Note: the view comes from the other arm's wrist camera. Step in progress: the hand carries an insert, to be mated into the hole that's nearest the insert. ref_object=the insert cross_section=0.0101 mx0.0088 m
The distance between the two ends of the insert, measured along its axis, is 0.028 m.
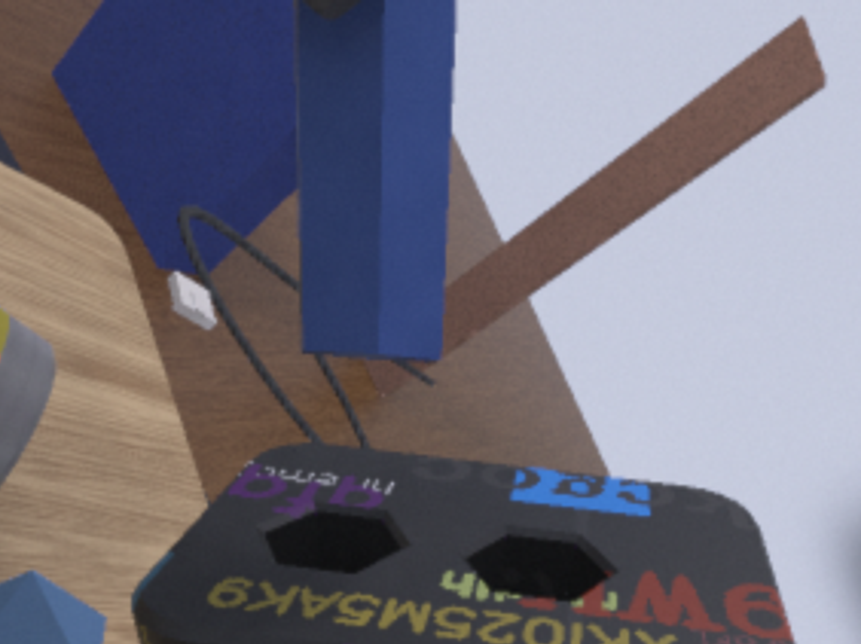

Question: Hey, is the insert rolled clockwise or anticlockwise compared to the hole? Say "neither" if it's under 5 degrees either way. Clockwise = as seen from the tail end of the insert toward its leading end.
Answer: clockwise

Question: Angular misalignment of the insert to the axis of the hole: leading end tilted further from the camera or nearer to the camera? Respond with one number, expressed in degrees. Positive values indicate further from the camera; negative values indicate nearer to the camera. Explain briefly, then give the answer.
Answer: If it were straight, the insert would be seen about 74° from end-on
It's seen about 92° from end-on
Its tail end leans 92 - 74 = 18° further from the camera, so its leading end points nearer to the camera
So: -18

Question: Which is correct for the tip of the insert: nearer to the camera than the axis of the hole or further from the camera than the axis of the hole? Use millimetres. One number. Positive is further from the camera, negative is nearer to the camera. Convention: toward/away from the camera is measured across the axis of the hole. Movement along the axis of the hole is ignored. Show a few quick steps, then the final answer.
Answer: Leading end at [369, 356], hole at [332, 535]
Gap along the axis ≈ 14.0 mm
Pushed straight in, it lands at [372, 548]
Its miss has a component of 13.5 px nearer to the camera
Scale that way ≈ 6.04 px/mm
Offset = 13.5 / 6.04 = 2.2 mm
So: -2.2

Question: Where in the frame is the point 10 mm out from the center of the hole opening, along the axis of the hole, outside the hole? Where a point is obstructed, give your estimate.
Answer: [325, 406]

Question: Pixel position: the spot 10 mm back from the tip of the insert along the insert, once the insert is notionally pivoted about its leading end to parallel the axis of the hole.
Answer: [365, 173]
